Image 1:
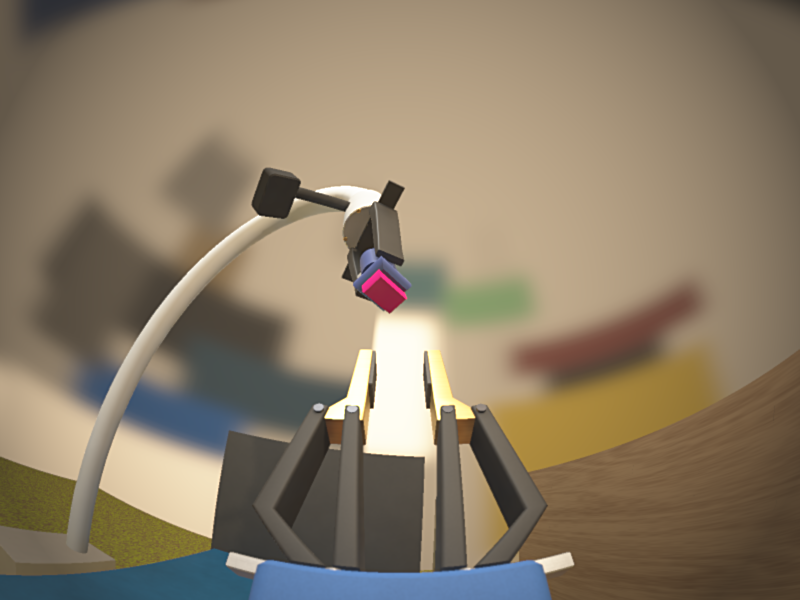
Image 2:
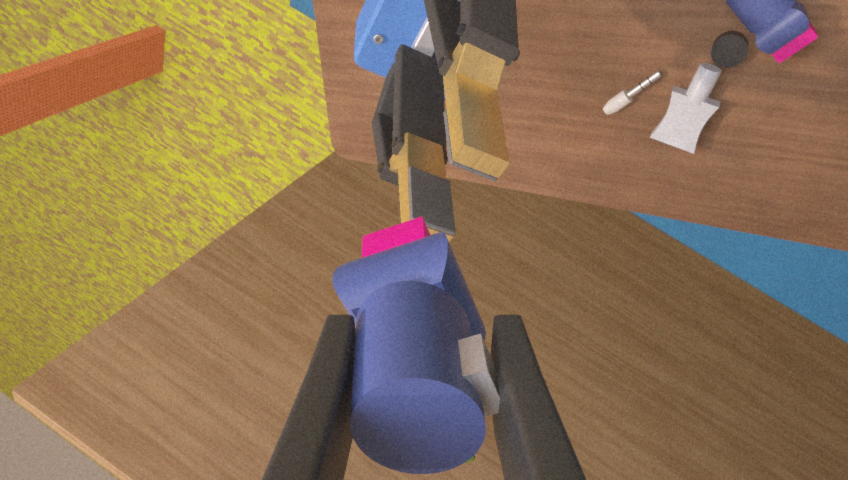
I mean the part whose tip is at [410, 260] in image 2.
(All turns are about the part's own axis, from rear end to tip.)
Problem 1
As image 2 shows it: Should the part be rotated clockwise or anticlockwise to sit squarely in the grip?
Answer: clockwise
